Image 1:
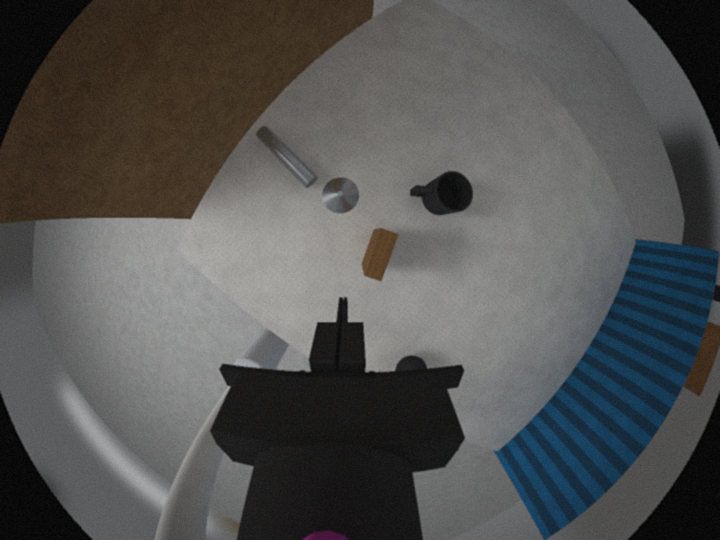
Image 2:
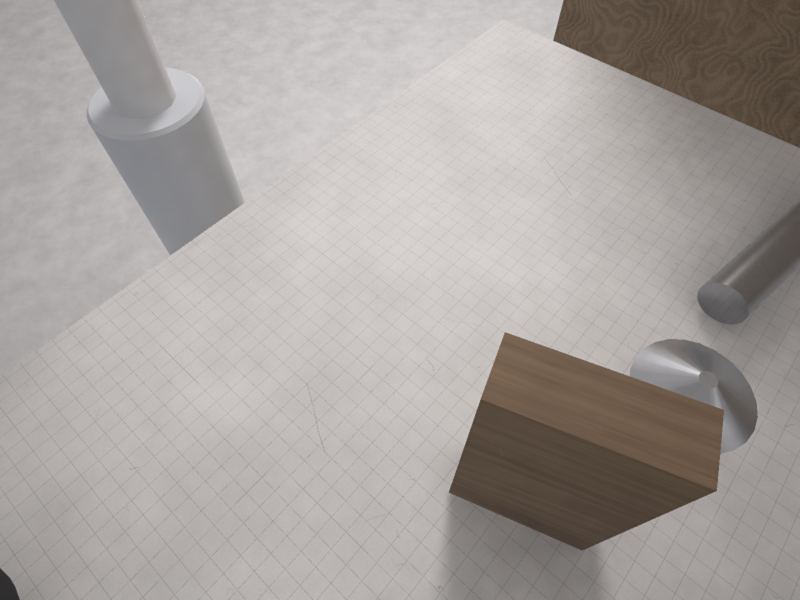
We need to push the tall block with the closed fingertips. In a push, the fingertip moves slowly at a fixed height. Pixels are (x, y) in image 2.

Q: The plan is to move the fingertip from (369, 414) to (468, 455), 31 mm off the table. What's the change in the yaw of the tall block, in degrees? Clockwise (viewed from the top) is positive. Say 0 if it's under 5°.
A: 0
